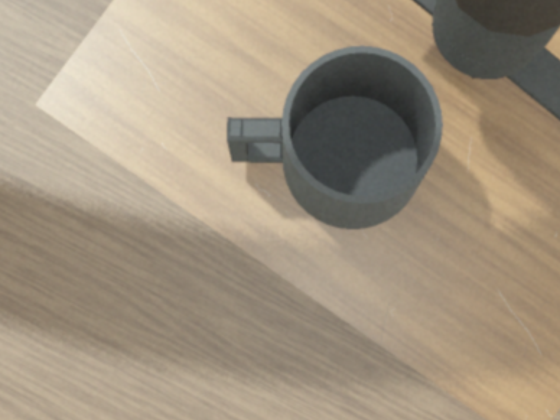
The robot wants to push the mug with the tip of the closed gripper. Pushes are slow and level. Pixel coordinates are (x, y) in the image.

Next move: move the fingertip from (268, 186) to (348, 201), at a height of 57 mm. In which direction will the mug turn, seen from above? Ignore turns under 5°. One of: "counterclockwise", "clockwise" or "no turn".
counterclockwise
